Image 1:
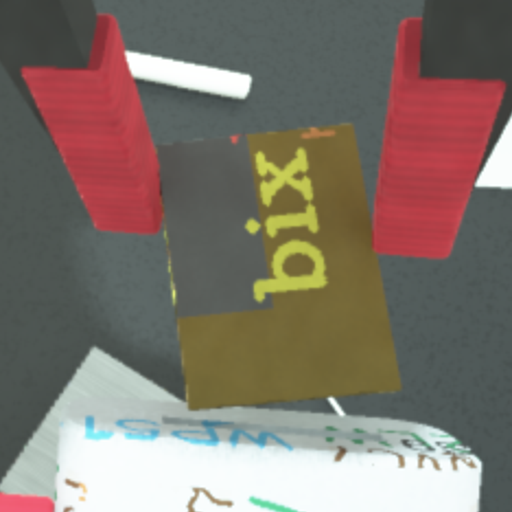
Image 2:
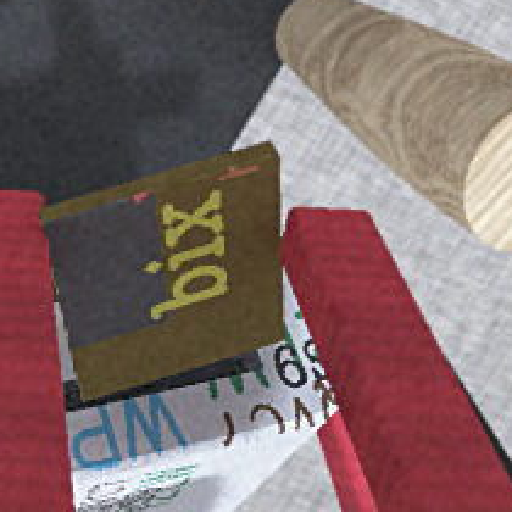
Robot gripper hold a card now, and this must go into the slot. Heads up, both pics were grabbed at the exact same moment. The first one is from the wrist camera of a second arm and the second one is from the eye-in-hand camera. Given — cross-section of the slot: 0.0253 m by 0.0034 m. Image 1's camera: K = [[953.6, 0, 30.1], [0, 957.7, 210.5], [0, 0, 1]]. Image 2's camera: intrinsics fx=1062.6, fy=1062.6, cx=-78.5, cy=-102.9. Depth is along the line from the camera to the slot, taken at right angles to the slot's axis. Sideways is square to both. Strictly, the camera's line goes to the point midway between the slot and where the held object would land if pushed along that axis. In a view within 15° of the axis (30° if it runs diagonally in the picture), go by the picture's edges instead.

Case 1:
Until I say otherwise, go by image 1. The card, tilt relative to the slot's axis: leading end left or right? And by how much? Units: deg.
Right, 13 degrees

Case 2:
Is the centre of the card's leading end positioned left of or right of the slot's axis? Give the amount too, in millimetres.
Right, 2 mm

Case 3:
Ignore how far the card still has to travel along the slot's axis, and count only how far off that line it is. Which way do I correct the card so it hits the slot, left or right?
left

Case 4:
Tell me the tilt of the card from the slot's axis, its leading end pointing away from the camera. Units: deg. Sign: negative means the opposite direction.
-14

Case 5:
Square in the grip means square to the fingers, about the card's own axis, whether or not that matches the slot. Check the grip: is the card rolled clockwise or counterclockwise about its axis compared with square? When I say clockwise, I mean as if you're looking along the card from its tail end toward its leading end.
Counterclockwise
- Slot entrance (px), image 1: (272, 429)
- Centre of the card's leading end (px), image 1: (293, 401)
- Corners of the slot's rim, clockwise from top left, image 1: (161, 416), (380, 434), (389, 442), (163, 423)
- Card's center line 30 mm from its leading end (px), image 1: (254, 151)
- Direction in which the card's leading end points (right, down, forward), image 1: [0.09, 0.96, -0.25]
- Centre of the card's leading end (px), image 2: (180, 364)
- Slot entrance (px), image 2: (157, 376)
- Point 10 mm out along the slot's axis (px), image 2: (174, 347)
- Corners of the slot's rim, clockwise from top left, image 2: (49, 384), (253, 340), (264, 368), (57, 415)
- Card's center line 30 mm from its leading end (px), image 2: (159, 194)
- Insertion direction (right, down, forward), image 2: [-0.02, 0.66, 0.75]
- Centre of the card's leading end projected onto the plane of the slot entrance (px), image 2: (175, 373)
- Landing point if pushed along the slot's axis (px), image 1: (291, 430)
